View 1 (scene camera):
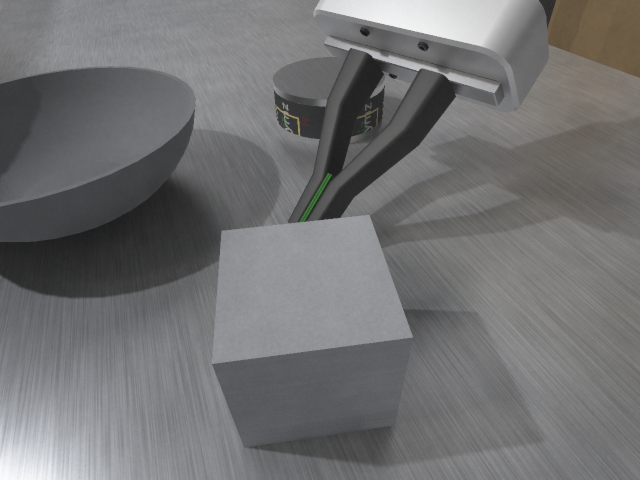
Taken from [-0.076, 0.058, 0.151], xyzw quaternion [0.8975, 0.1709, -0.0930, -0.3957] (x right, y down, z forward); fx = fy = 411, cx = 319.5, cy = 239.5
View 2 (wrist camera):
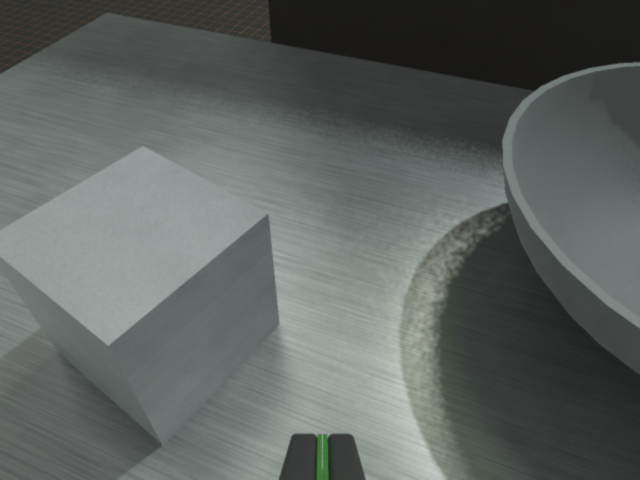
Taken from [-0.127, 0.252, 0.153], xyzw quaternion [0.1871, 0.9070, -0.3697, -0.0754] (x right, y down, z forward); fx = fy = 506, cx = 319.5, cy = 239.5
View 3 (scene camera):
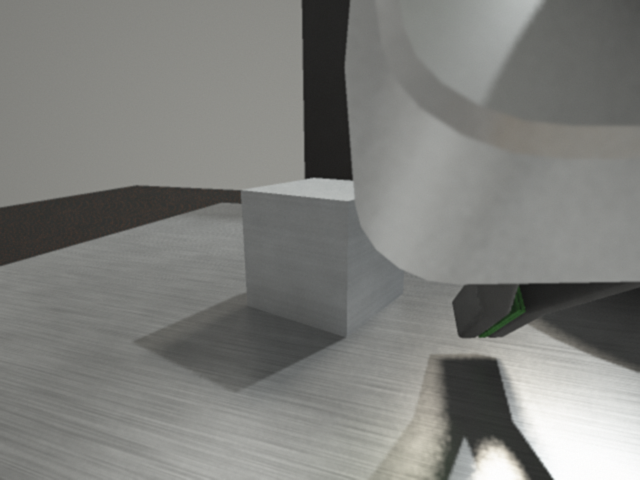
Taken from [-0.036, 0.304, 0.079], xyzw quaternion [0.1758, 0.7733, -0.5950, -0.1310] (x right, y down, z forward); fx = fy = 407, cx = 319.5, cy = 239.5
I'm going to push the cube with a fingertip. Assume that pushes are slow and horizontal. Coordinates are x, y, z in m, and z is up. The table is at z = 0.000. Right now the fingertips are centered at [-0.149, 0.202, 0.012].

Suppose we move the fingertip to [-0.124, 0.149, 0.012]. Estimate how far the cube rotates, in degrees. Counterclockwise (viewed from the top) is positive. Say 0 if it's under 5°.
0

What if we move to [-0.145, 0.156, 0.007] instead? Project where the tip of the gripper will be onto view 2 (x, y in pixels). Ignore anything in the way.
[258, 339]
